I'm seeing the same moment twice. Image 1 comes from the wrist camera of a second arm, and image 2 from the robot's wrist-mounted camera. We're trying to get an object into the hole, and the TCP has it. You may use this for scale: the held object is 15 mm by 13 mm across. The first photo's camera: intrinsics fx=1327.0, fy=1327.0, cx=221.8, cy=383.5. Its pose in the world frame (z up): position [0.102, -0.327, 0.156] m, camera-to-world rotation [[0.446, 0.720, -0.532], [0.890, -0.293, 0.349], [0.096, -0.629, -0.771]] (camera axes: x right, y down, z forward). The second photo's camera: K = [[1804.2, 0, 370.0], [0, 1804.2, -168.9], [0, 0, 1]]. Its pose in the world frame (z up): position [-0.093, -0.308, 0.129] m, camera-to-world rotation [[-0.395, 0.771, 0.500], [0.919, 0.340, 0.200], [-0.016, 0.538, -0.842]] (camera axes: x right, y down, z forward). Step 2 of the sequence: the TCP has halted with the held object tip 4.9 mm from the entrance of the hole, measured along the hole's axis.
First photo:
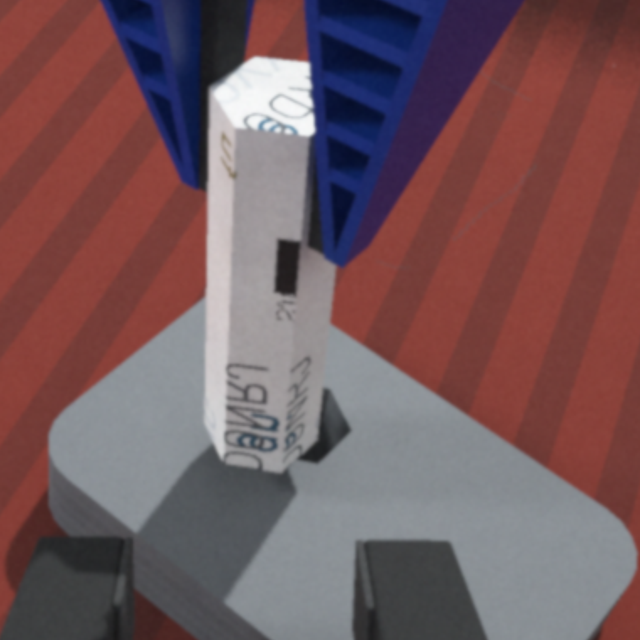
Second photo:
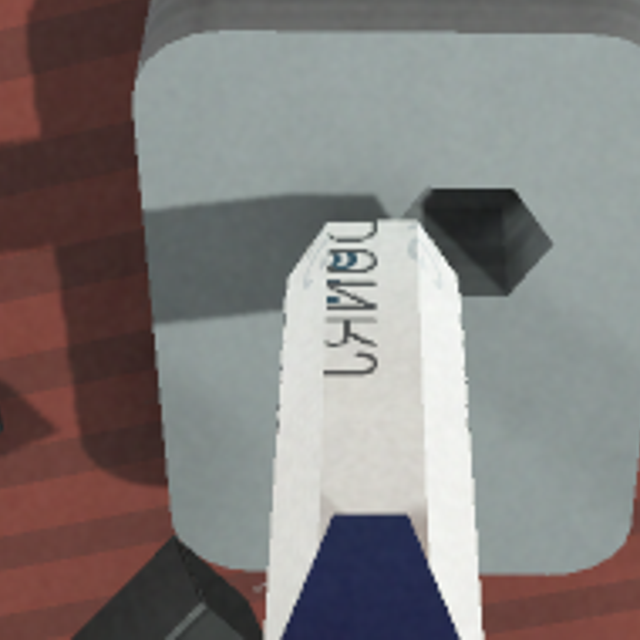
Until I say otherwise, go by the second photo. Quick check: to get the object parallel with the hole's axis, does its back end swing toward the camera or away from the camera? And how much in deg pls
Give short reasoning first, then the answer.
If it were straight, the object would be seen about 47° from end-on
It's seen about 40° from end-on
Its back end leans 47 - 40 = 7° toward the camera, so its tip points away from the camera
=> away, 7°
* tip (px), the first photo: (260, 431)
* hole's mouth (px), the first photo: (296, 420)
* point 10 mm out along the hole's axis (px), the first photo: (307, 374)
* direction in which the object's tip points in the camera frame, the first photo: [-0.02, 0.69, 0.72]
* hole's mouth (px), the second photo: (467, 243)
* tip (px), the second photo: (372, 280)
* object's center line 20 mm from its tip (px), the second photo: (373, 452)
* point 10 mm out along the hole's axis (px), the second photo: (470, 329)
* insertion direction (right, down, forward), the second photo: [0.02, -0.54, 0.84]
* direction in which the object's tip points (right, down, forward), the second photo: [0.00, -0.44, 0.90]
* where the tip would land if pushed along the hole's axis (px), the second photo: (373, 238)
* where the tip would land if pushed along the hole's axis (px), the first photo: (256, 453)
